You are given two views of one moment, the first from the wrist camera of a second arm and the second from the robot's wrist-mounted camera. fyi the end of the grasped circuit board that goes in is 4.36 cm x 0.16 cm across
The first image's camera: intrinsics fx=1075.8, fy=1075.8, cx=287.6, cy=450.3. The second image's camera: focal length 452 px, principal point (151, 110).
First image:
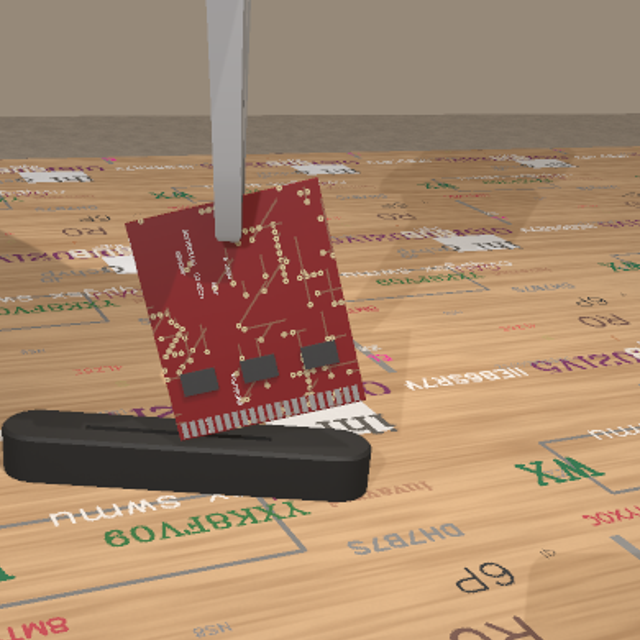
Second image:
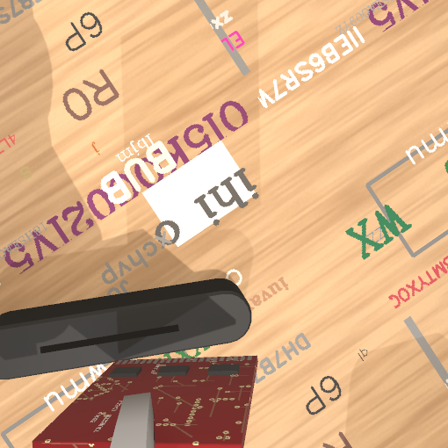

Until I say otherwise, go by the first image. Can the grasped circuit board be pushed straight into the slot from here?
Not yet. Tilt the grasped circuit board's back end 16° to the right and 14° toward the viewer, pivoting on its leading end. Shift the grasped circuit board 21.8 mm to the left and 7.2 mm away from the viewer. Then guide it straight in.

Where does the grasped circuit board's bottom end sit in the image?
(273, 420)

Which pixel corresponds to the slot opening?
(178, 433)

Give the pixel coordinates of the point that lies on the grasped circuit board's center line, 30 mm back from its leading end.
(242, 291)

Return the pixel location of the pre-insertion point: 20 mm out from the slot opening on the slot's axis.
(180, 354)

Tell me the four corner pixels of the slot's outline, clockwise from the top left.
(86, 425), (271, 437), (271, 441), (84, 429)

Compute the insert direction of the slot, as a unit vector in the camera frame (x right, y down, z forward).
[-0.07, 0.90, 0.44]

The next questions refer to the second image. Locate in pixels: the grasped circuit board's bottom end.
(184, 360)

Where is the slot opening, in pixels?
(109, 338)

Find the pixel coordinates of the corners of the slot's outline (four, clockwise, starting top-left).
(39, 346), (178, 324), (179, 331), (40, 353)

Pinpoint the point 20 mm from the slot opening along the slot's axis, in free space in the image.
(106, 375)

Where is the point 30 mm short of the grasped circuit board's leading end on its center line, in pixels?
(158, 403)

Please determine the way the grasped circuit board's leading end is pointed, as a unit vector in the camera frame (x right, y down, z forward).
[0.28, 0.18, 0.94]

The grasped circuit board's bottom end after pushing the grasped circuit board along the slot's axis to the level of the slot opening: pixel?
(181, 347)

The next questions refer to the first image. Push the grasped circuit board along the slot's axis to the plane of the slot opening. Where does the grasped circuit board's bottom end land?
(271, 450)
